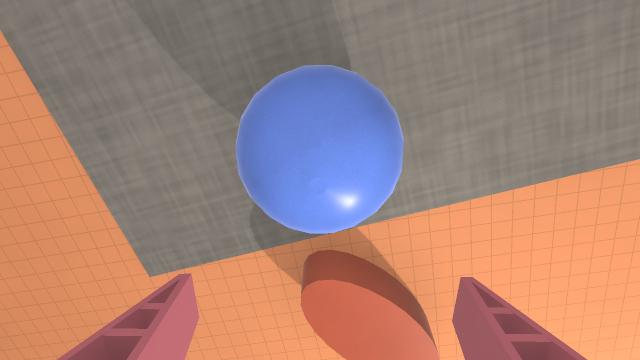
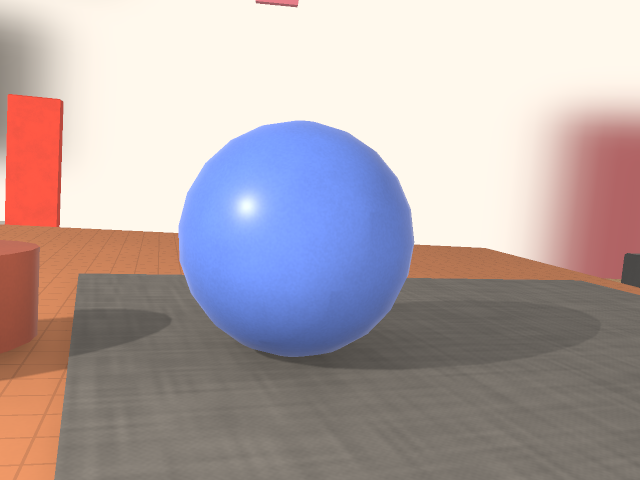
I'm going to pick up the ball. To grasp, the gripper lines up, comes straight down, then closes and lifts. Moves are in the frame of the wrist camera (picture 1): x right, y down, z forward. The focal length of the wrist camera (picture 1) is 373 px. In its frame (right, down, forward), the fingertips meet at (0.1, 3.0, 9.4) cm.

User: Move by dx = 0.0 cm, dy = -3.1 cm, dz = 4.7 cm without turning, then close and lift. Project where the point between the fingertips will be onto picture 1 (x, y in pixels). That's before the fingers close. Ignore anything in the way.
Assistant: (322, 177)

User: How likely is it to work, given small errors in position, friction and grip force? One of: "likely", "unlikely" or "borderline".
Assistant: borderline

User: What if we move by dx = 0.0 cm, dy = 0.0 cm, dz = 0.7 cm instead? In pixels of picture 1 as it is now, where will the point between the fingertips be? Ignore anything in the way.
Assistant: (324, 290)

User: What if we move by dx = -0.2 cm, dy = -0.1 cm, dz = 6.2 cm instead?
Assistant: (319, 249)

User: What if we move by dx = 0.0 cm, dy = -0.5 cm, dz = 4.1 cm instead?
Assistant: (323, 247)
